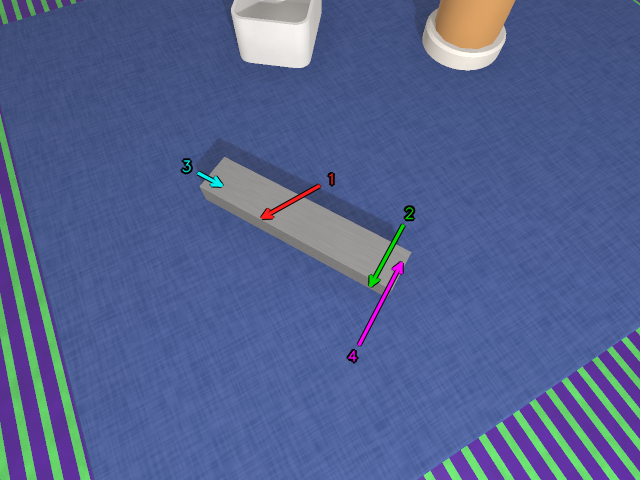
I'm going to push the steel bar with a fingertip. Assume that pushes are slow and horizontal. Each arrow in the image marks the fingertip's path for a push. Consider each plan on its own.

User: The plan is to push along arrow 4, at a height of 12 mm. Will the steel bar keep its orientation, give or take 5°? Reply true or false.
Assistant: false

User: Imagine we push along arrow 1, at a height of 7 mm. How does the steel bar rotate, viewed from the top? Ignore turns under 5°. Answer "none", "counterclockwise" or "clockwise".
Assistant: counterclockwise
